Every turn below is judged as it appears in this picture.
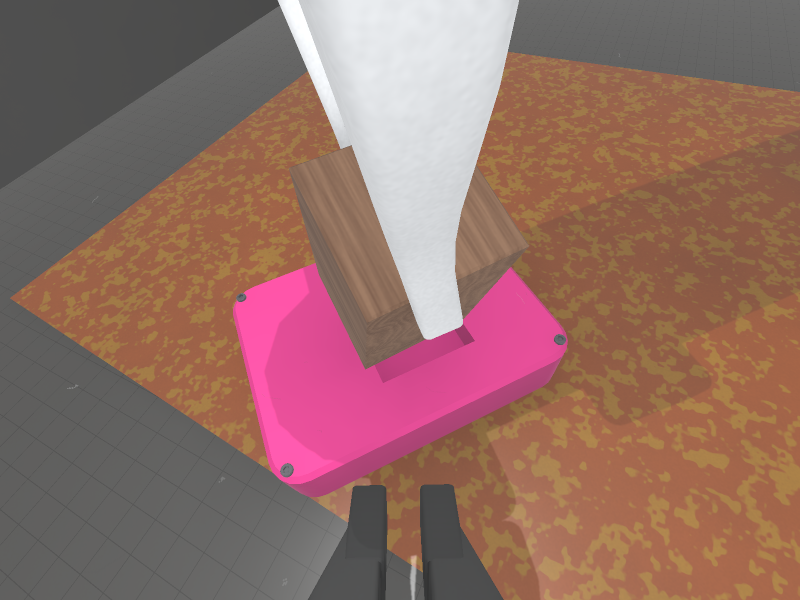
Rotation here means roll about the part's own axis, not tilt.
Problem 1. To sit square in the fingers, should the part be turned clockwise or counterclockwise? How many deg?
Clockwise, 9 deg
